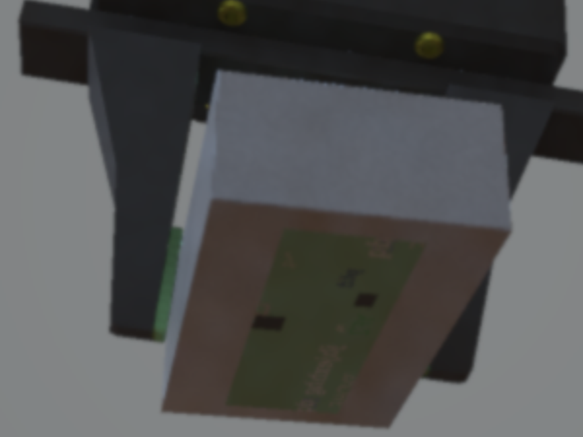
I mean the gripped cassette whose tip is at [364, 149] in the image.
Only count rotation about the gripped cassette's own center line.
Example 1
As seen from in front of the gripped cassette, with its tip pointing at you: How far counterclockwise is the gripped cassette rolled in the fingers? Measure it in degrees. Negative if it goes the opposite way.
5

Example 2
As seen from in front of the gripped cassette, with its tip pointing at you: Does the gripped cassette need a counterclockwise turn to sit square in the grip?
no
